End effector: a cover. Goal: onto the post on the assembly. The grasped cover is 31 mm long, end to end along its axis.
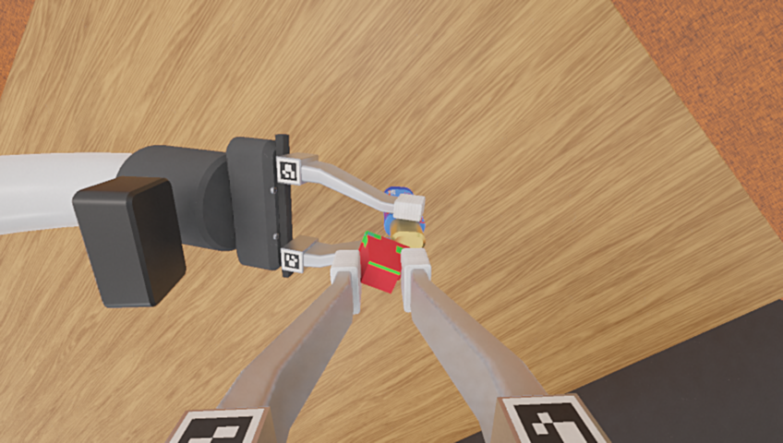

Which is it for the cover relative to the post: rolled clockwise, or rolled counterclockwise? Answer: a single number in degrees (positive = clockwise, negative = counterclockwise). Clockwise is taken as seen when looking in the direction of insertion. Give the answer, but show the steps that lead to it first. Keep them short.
Across its leading end, its midline runs from (360, 244) to (405, 261)
Matched to the post, that would run from (358, 251) to (406, 254)
So it's rolled about 17° clockwise
Answer: 17
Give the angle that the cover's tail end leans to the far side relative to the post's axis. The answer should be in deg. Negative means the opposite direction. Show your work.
Leading end at (382, 252)
30 mm back along its center line: (380, 276)
If it were straight, that would be at (383, 282)
The difference has a component of 5.6 px to the near side
At about 1.95 px/mm, that's 5.6 / 1.95 = 2.9 mm
Its tail end leans asin(2.9 / 30) = 6° that way, so its leading end points to the far side
Answer: -6
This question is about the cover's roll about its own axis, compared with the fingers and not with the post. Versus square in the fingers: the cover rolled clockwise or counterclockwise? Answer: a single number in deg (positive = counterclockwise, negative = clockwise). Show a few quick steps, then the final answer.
Across its leading end, its midline runs from (360, 244) to (405, 261)
Square in the fingers, that would run from (358, 253) to (406, 252)
So it's rolled about 22° clockwise
Answer: -22
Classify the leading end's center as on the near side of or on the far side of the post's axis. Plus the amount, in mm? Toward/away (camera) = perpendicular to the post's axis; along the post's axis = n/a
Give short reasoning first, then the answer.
Leading end at (382, 252), post at (408, 243)
Gap along the axis ≈ 16.1 mm
Pushed straight on, it lands at (382, 240)
Its miss has a component of 5.3 px to the near side
Scale that way ≈ 1.54 px/mm
Offset = 5.3 / 1.54 = 3.4 mm
Answer: 3.4 mm to the near side
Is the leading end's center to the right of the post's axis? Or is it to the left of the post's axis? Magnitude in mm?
15.2 mm left
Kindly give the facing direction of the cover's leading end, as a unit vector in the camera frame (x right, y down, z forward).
[0.02, -0.25, 0.97]
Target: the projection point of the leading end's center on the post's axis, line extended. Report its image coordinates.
(411, 255)
